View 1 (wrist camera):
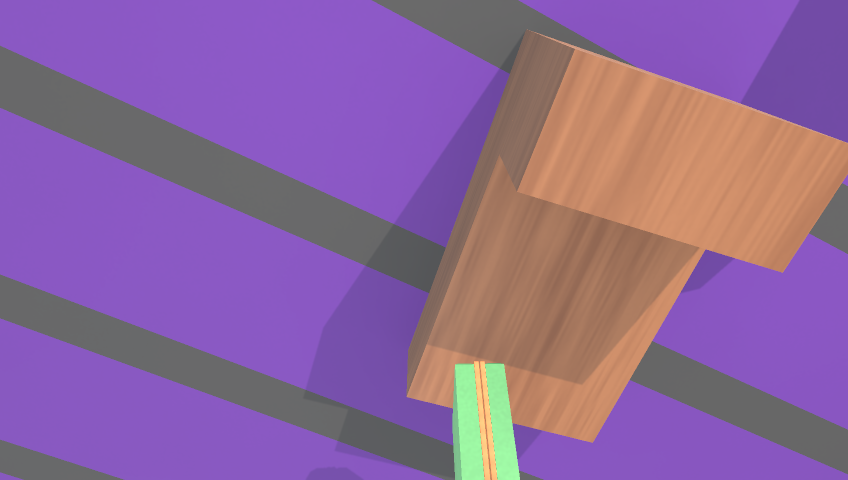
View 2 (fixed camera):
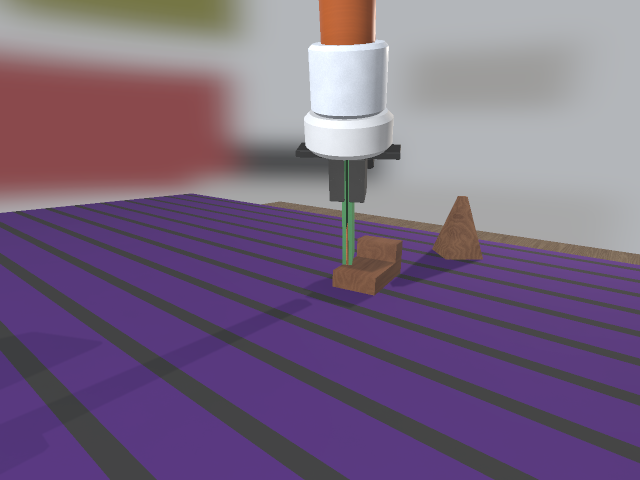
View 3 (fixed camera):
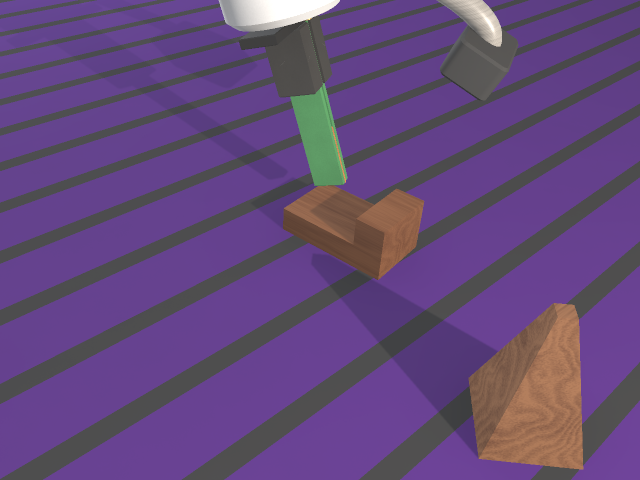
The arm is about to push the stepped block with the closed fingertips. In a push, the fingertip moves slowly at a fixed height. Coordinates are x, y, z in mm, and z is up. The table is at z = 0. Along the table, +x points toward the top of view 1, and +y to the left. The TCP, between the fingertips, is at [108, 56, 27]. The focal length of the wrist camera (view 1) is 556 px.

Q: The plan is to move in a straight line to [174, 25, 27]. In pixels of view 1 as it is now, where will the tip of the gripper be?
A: [693, 45]

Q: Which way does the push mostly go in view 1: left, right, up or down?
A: up

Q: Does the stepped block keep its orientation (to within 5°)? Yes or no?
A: No
